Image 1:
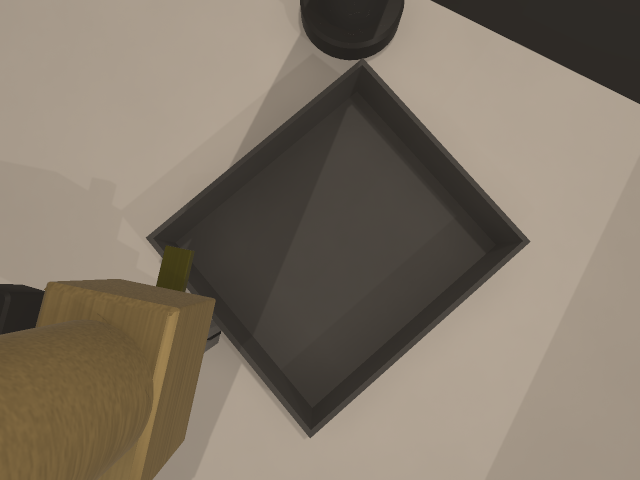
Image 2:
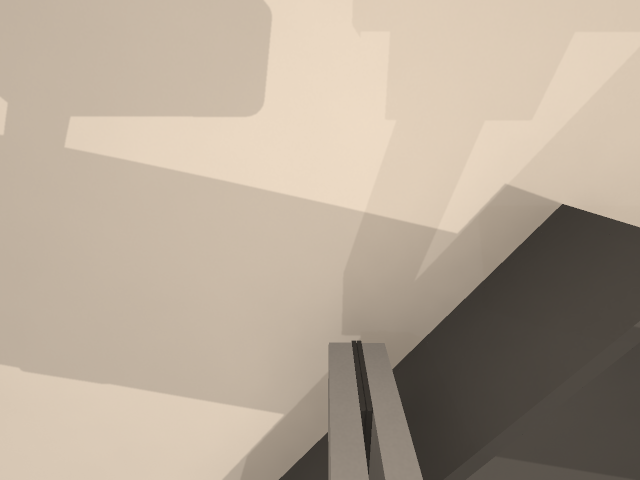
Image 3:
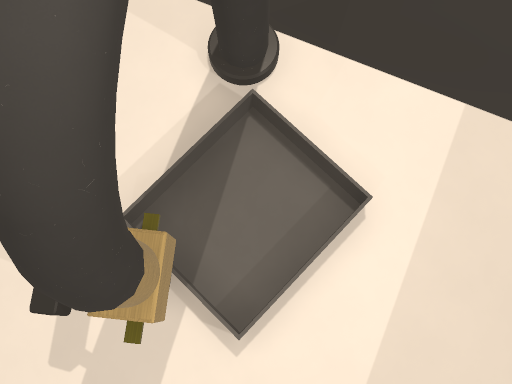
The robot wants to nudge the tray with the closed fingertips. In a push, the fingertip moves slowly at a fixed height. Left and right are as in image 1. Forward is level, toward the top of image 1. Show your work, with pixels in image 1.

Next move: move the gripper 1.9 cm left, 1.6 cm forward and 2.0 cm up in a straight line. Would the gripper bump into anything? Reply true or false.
Path of the gripper's tip: (207, 329) to (175, 311)
Height above the table: 1.3 cm to 3.3 cm
Nothing is in the way.
Answer: false
